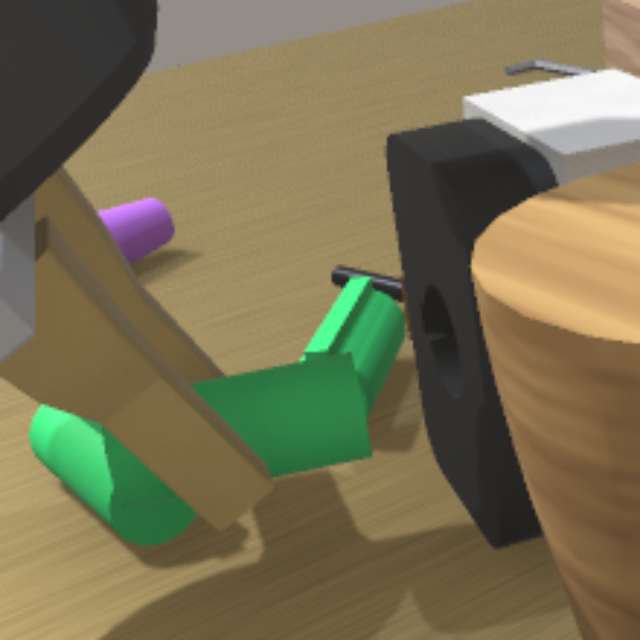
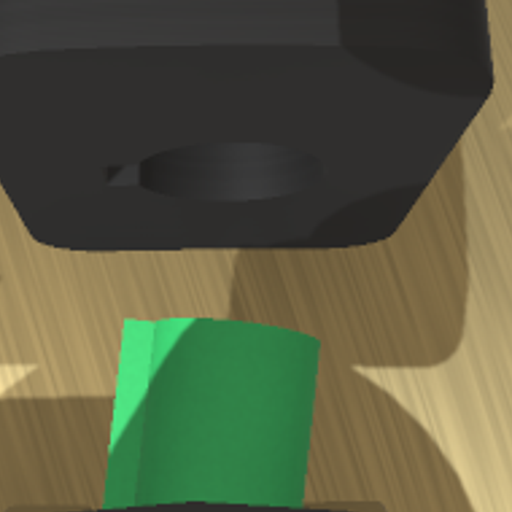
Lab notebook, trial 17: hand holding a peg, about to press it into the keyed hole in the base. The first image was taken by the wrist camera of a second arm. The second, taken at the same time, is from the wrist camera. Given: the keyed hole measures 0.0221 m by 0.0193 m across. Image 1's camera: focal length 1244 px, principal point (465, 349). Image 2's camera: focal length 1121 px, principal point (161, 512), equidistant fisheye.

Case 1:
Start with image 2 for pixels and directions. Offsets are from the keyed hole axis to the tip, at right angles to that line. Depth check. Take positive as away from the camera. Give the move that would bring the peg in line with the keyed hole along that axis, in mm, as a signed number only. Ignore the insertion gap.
-7.2
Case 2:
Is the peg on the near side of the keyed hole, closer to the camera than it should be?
No
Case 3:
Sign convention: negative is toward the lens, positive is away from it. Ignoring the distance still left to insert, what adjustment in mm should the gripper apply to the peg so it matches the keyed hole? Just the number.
-7.2
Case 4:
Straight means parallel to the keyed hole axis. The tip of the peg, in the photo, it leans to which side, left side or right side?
right
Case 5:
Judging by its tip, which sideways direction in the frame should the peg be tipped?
Left
